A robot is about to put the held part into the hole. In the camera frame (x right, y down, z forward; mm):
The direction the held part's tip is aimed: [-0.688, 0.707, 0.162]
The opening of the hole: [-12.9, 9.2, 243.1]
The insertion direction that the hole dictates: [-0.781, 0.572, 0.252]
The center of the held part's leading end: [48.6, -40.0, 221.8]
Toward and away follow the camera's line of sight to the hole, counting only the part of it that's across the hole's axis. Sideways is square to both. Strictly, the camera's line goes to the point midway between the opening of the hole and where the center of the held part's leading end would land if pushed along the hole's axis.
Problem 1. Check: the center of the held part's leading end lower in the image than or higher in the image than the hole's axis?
higher
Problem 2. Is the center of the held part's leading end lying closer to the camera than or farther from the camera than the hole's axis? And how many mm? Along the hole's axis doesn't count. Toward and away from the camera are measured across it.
0.8 mm closer
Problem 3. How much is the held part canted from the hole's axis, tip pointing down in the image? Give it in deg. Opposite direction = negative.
9
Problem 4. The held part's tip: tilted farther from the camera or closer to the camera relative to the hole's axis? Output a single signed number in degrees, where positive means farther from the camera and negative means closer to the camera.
-5
